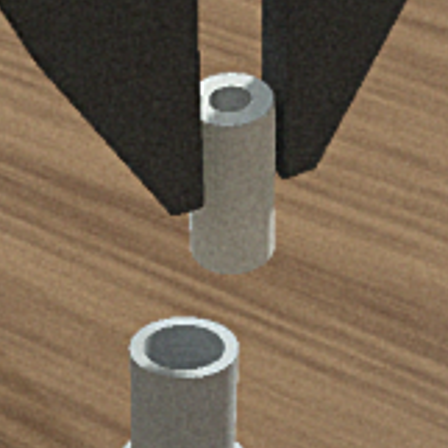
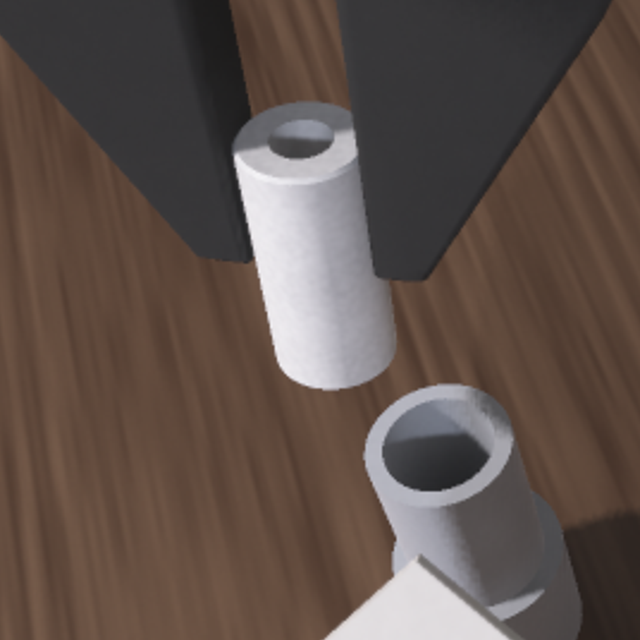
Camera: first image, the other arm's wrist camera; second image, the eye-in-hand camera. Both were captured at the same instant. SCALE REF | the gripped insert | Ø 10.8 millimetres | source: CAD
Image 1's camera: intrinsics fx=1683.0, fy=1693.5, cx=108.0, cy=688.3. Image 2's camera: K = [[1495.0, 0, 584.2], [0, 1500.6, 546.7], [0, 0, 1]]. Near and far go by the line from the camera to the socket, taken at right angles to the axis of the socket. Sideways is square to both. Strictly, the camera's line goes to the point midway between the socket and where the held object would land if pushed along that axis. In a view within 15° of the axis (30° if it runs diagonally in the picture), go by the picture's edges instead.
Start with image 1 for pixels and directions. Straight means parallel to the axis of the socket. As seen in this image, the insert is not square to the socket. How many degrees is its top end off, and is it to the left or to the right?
2.4 degrees, to the left
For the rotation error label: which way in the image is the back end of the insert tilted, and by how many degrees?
Left, 2.4°
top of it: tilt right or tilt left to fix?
right
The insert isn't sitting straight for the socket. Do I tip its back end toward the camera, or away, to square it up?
Away
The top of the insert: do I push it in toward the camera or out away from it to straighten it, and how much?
Out away from the camera, 10.2 degrees
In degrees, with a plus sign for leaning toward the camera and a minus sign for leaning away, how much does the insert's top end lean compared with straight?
+10.2°
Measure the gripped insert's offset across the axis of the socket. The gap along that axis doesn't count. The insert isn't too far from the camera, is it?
Yes, it is.
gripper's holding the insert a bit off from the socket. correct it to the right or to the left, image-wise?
to the left
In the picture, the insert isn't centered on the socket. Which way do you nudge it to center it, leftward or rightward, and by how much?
Leftward, 6 mm
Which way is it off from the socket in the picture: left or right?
Right
